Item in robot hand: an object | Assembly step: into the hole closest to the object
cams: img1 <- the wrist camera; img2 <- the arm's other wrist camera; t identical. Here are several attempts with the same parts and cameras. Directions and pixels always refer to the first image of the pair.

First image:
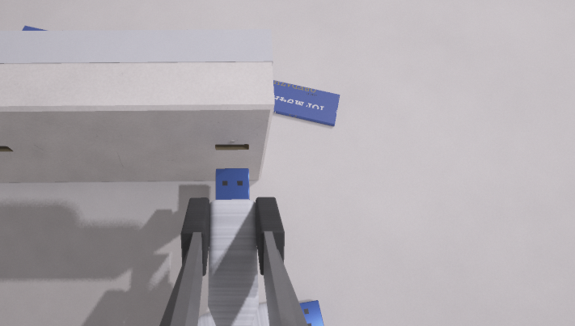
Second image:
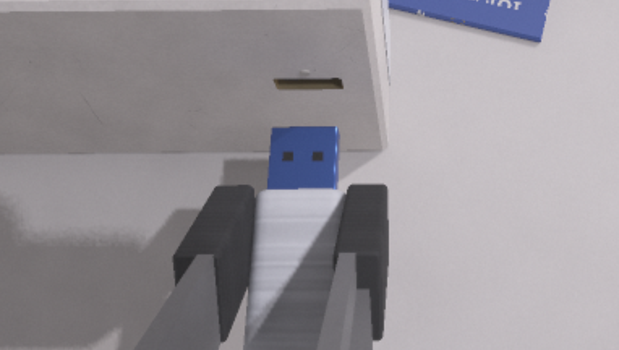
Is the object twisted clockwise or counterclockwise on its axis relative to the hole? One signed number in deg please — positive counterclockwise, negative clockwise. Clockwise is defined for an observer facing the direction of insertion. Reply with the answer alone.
0

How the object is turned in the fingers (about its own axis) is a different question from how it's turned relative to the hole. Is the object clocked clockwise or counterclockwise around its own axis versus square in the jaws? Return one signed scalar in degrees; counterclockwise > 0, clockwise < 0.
0

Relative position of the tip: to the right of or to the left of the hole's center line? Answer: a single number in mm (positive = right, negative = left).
0.0
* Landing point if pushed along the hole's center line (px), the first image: x=232, y=147

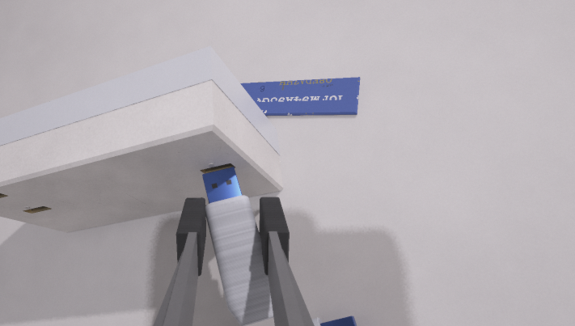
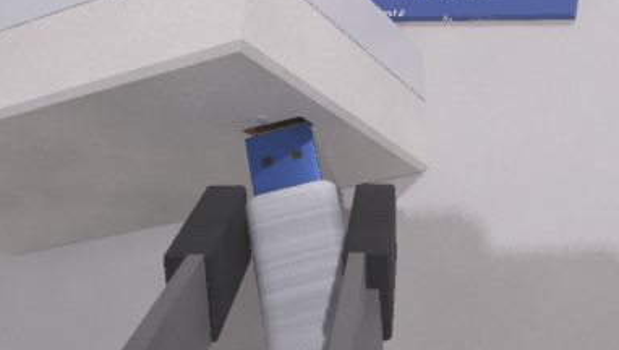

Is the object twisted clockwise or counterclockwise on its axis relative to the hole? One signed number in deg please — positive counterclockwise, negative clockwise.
-24

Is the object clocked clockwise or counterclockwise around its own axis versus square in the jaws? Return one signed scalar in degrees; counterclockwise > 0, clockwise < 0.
1

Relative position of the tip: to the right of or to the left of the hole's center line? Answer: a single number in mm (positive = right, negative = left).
0.1
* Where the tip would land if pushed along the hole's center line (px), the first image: x=218, y=169

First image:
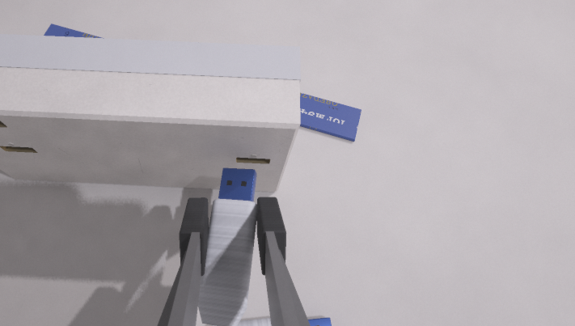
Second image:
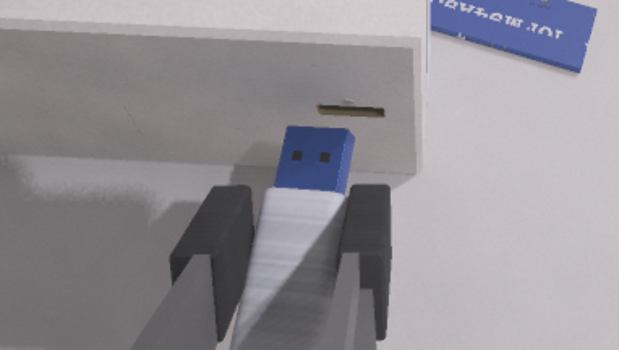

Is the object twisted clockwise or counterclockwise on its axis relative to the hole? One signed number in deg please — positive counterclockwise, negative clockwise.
13

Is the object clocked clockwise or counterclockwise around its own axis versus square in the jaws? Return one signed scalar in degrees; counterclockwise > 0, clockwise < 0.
13

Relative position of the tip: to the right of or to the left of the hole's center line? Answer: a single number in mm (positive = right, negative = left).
-4.7
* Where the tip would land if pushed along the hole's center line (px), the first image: x=240, y=157

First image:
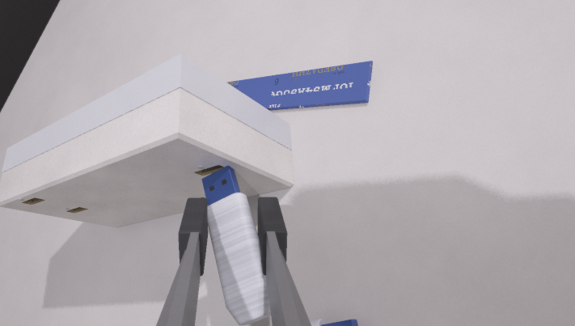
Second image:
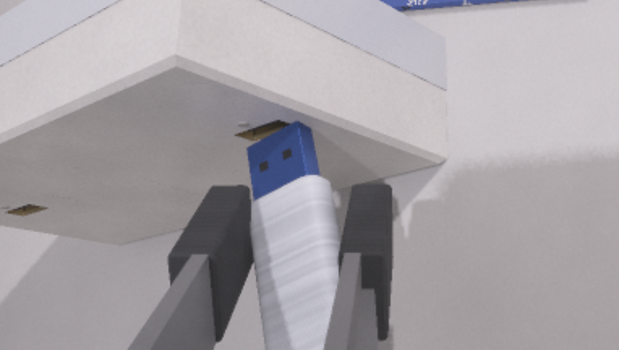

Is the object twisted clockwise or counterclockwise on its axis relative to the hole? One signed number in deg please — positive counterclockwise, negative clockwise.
-10

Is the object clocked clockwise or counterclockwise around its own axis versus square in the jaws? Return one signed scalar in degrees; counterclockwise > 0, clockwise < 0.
29

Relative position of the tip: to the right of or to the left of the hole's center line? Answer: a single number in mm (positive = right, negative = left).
2.7
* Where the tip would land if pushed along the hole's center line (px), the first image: x=217, y=169

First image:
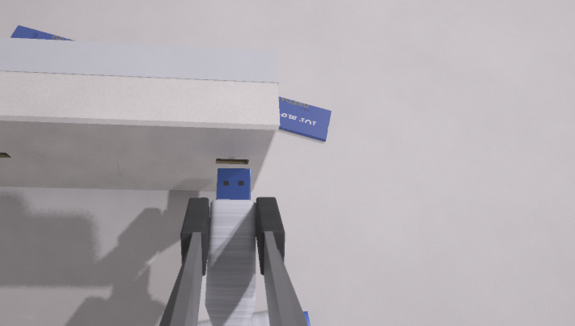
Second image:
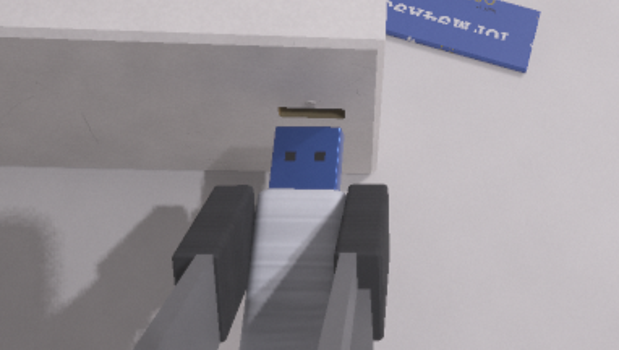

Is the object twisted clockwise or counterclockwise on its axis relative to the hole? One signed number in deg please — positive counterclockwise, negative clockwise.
8

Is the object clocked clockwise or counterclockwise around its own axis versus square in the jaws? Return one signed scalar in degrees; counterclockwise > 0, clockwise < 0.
3

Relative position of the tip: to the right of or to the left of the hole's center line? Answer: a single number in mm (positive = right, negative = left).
0.8
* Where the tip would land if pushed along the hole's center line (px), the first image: x=234, y=155
